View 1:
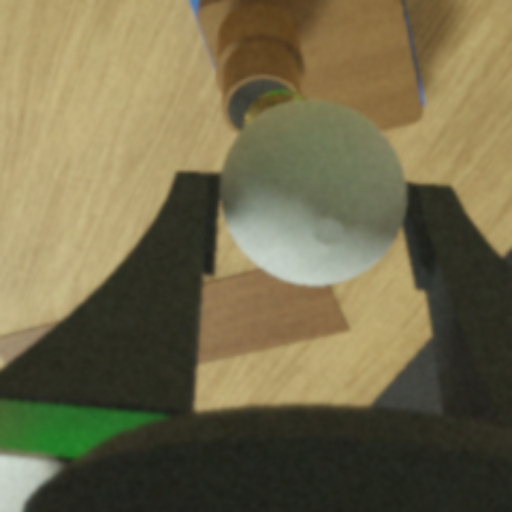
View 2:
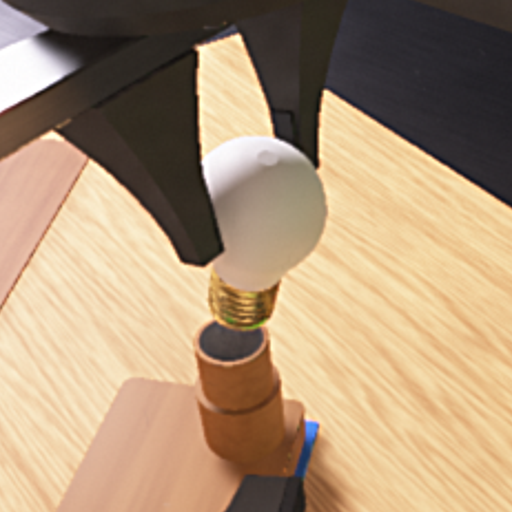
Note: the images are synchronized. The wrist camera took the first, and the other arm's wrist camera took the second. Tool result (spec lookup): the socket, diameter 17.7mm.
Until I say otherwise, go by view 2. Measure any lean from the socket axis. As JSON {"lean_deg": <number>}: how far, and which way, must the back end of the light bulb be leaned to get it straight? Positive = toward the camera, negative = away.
{"lean_deg": -12.8}
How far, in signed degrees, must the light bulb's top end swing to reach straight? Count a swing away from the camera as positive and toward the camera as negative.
+12.8°
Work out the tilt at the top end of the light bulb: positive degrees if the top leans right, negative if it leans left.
+10.3°
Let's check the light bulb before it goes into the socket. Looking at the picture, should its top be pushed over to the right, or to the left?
Left
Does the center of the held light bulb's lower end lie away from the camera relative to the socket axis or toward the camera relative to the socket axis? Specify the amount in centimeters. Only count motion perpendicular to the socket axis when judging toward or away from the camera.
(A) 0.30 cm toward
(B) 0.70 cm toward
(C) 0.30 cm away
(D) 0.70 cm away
B
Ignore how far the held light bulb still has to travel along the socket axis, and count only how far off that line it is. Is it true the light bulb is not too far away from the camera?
Yes
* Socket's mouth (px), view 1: (262,109)
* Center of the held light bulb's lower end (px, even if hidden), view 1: (281,124)
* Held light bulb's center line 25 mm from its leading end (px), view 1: (299,166)
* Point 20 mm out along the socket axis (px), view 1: (266,156)
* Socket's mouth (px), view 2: (231,338)
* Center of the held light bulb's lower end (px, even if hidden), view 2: (240,304)
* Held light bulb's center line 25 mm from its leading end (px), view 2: (252,240)
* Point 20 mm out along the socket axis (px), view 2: (222,283)
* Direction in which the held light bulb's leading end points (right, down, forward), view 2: [-0.25, 0.52, 0.81]
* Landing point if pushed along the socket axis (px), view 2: (247,354)
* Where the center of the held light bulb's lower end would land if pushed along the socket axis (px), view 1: (276,84)
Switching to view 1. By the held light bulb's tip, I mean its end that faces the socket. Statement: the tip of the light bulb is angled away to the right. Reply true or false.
false
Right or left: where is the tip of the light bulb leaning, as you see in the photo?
left
